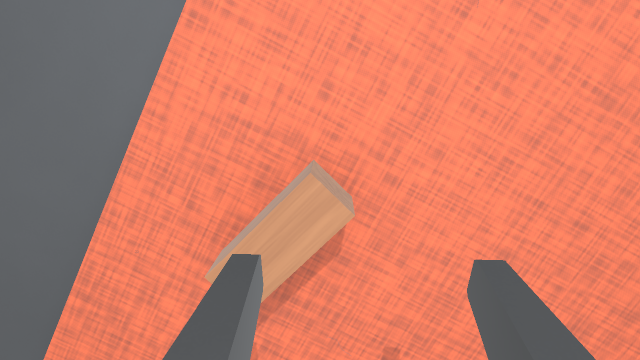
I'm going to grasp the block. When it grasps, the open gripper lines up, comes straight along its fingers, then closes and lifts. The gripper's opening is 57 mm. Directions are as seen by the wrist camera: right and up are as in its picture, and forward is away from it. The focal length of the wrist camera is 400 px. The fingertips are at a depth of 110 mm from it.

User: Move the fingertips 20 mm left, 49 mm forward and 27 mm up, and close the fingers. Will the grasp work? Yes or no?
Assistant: No
